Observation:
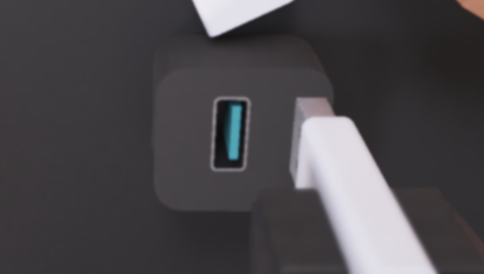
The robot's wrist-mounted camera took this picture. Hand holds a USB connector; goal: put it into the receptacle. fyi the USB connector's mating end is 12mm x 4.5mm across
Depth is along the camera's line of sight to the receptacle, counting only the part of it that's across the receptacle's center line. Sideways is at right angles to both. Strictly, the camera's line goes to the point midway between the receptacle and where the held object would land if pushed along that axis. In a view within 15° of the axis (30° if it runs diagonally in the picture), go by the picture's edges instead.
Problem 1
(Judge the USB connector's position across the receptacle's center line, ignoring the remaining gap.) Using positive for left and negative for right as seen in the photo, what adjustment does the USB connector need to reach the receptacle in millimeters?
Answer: +11.6 mm

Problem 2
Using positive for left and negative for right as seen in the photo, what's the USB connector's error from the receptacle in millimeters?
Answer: -11.6 mm

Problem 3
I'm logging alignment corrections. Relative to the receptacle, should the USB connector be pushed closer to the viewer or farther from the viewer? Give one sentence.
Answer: It should be pushed farther from the viewer.

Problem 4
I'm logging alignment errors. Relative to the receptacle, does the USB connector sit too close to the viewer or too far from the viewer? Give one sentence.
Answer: It sits too close to the viewer.
